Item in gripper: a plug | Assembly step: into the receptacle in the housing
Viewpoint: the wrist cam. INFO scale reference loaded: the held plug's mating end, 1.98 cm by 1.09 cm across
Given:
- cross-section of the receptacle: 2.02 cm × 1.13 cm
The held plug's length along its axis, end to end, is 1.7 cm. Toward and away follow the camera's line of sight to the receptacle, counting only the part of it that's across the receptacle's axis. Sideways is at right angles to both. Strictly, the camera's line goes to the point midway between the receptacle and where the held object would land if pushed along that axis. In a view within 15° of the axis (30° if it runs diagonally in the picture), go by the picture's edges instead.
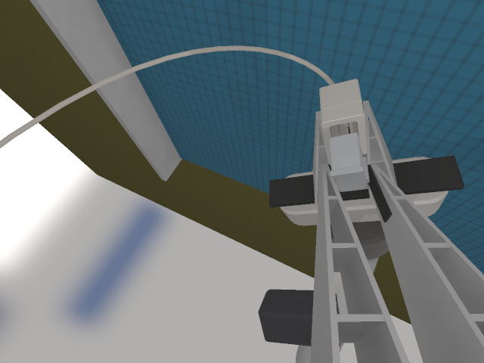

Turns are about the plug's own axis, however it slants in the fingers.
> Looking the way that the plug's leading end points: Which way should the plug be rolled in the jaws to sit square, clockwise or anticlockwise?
Clockwise
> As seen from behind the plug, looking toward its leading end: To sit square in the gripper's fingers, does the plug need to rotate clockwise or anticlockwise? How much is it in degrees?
28 degrees clockwise
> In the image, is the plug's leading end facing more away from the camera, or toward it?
Away
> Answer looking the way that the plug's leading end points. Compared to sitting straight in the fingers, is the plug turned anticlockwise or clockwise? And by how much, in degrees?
28 degrees anticlockwise
